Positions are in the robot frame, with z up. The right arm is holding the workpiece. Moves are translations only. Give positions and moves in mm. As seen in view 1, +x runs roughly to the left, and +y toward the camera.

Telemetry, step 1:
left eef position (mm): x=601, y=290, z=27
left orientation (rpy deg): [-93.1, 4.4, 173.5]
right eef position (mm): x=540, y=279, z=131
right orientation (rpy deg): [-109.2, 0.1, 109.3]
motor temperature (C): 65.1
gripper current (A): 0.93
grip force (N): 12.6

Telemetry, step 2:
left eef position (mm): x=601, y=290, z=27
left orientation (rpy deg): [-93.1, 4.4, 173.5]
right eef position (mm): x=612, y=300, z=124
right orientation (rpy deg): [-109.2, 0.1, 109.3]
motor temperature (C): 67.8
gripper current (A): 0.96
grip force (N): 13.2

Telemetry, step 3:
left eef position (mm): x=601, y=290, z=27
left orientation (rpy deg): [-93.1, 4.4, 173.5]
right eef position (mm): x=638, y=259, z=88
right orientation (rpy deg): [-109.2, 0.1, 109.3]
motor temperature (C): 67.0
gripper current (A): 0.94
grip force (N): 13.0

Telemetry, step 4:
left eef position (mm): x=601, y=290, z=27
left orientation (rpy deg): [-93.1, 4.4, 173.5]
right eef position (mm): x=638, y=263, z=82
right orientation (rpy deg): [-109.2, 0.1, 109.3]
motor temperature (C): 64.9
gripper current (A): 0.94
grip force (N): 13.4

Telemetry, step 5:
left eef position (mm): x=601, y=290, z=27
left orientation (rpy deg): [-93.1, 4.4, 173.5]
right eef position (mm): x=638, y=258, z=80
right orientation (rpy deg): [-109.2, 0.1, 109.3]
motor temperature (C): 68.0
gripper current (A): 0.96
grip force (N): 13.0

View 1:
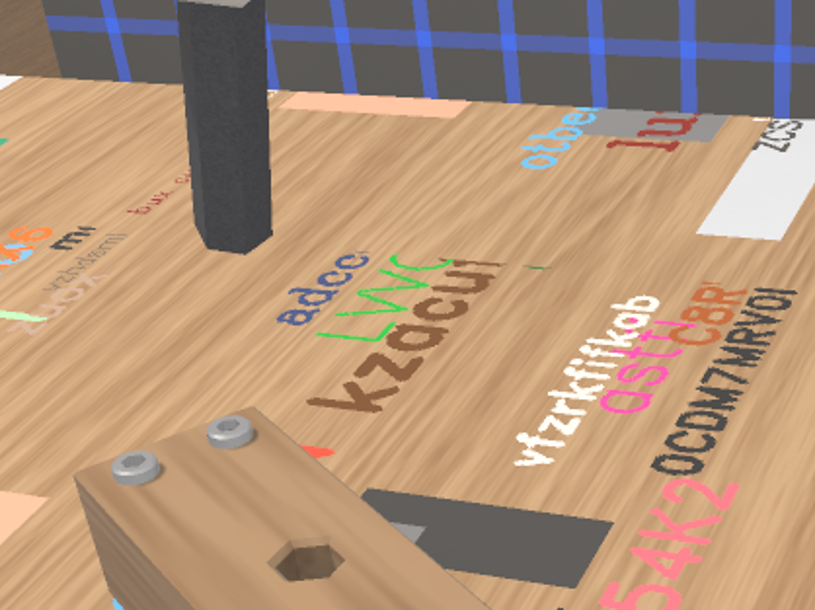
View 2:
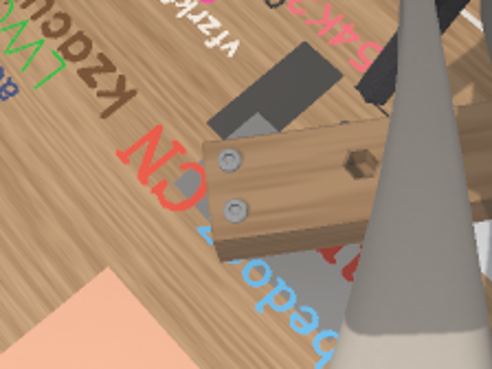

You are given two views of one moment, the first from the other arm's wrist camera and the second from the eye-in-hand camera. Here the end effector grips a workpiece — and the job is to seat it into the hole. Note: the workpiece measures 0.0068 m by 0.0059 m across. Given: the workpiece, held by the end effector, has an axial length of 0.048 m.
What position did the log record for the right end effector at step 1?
x=540, y=279, z=131
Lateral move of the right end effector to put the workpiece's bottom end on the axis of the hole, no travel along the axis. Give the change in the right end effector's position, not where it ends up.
x=-1, y=0, z=0
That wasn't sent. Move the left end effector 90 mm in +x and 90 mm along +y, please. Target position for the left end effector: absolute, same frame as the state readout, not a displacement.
x=691, y=380, z=27
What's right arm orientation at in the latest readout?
[-109.2, 0.1, 109.3]
